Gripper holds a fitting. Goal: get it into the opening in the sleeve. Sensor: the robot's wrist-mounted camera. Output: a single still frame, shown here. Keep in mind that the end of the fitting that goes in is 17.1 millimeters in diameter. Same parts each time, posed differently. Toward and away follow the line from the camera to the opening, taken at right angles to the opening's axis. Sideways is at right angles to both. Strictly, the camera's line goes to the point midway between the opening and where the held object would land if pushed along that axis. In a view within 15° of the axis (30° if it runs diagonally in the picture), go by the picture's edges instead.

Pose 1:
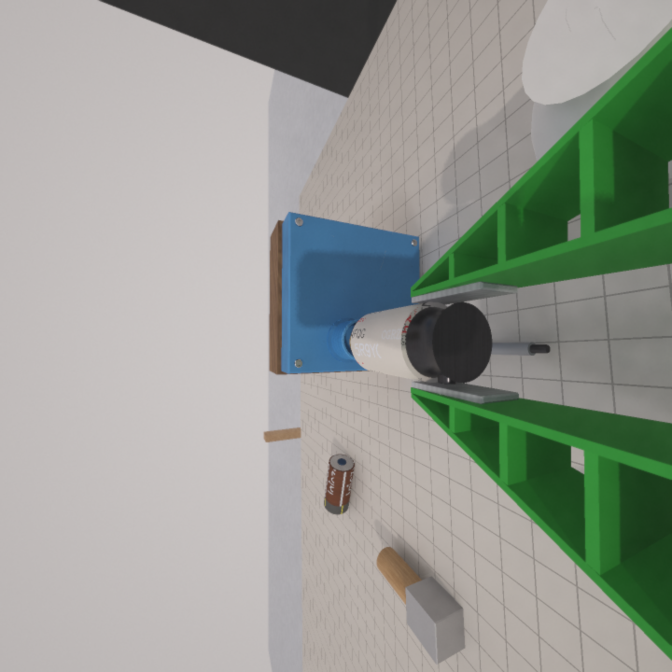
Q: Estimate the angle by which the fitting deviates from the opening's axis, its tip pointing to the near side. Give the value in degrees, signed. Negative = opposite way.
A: -0.4

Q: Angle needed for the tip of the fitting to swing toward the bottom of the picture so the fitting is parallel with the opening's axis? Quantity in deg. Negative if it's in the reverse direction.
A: 0.7
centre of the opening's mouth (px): (360, 339)
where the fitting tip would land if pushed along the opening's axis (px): (360, 342)

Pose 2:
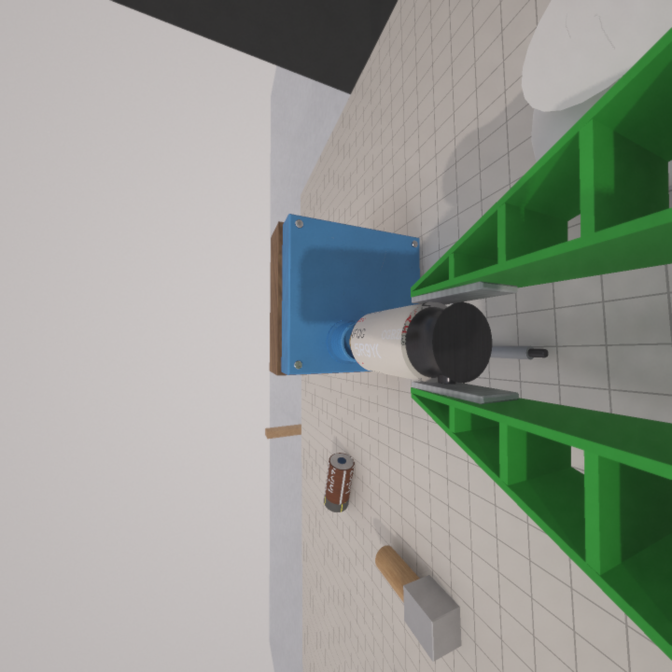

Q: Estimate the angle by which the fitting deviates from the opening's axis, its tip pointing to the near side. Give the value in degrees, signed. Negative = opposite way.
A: 0.0

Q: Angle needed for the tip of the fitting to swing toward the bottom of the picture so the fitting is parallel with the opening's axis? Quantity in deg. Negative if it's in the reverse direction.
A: 0.0
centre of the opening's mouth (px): (360, 341)
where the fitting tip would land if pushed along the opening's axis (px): (360, 341)

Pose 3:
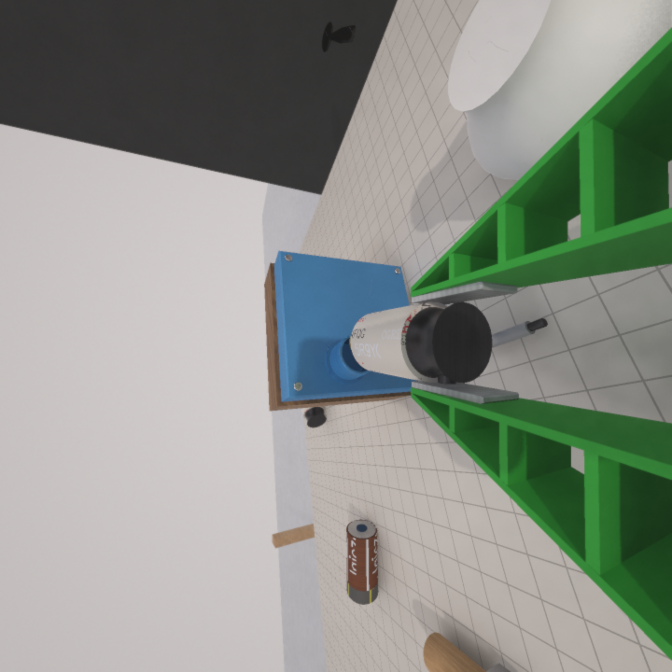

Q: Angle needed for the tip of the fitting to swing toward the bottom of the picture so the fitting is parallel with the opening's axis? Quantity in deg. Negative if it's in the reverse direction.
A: 15.9
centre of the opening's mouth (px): (359, 353)
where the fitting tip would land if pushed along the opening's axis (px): (360, 343)

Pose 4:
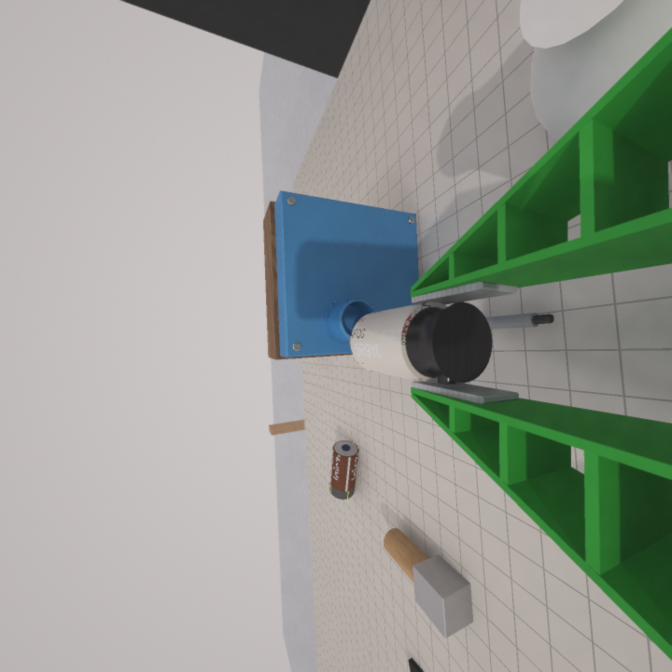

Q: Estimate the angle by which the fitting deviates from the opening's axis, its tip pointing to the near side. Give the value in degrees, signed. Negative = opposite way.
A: 0.0

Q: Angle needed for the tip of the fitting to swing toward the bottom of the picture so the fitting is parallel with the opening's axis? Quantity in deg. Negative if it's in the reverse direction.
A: 0.0
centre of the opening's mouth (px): (359, 319)
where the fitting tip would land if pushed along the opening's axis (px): (363, 341)

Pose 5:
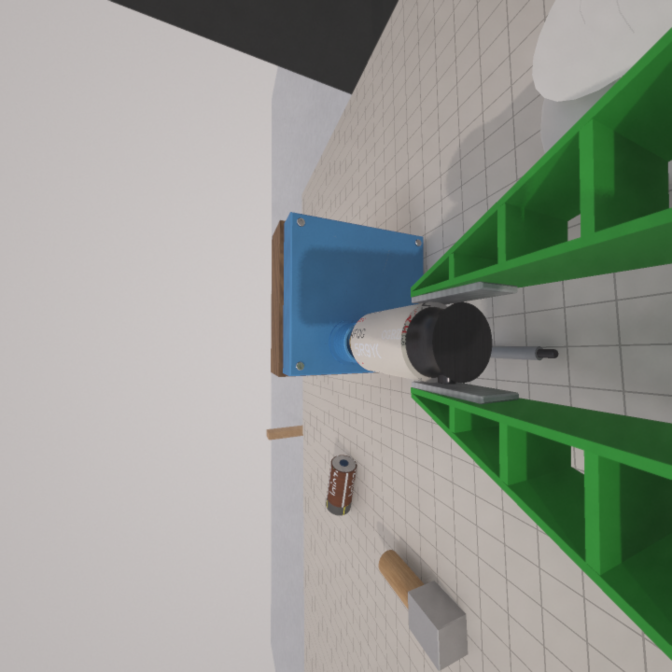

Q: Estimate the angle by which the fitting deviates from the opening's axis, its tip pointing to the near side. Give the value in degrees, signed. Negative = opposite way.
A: 0.3

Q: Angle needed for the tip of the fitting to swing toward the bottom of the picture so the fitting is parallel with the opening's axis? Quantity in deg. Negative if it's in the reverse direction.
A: 0.2
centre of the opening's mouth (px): (363, 342)
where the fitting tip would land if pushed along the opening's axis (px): (363, 341)
